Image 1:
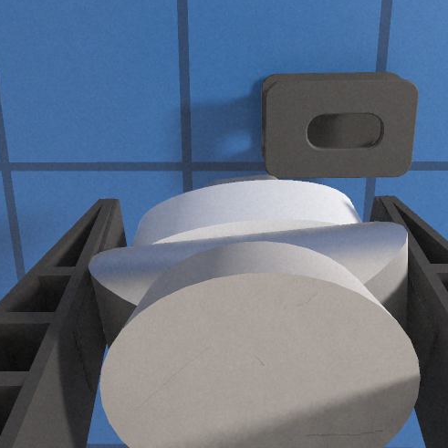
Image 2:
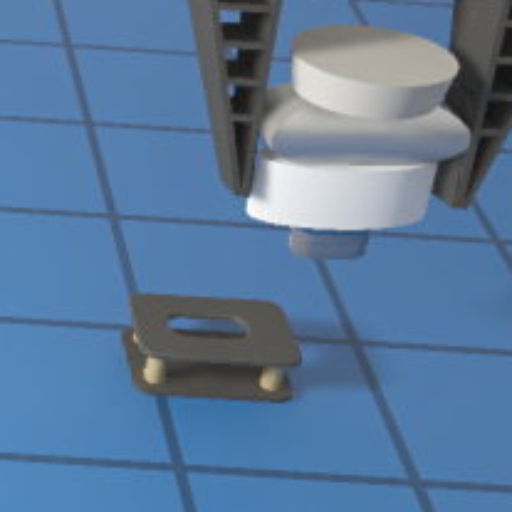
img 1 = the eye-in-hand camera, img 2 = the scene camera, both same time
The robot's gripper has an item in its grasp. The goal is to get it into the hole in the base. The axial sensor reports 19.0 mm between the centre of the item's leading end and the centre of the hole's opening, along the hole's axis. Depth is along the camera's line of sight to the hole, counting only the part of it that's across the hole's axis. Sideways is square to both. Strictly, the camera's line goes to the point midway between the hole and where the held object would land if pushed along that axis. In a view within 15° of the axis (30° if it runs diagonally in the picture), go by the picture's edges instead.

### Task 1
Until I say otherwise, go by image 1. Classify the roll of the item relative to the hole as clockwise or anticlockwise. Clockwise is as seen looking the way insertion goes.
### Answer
anticlockwise
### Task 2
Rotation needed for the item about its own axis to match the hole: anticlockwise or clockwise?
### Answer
clockwise
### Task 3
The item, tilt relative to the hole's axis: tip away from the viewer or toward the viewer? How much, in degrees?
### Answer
1 degree toward
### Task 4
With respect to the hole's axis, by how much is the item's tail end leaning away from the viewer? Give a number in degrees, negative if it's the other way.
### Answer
1
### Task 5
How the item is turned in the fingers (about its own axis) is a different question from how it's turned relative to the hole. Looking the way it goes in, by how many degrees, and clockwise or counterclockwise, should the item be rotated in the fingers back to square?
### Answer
It should be rotated 6° clockwise back to square.
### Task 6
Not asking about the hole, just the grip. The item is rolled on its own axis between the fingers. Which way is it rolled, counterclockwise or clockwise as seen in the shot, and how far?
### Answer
Counterclockwise, 6°
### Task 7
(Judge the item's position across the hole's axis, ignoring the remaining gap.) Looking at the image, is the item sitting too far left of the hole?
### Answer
Yes
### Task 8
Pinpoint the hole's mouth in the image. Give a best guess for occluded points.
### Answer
(344,132)
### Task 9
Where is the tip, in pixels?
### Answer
(242,193)
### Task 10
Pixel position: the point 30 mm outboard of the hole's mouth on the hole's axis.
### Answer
(380,174)
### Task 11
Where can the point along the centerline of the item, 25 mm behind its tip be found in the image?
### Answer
(247,253)
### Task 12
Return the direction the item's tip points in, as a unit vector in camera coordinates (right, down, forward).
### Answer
[0.02, -0.30, 0.95]
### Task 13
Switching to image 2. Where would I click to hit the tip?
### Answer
(326,250)
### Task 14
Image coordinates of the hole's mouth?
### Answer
(208,325)
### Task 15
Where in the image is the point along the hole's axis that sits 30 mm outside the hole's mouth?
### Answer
(230,226)
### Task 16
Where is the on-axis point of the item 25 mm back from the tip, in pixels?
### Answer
(347,164)
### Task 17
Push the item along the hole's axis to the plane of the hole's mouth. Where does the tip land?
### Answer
(310,311)
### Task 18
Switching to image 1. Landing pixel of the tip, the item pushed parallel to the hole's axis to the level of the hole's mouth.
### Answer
(240,164)
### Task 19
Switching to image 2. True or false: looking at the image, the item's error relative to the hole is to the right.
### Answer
True
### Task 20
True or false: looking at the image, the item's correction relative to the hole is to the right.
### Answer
False
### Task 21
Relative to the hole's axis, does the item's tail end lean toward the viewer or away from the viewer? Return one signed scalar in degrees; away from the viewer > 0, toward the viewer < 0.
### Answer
1
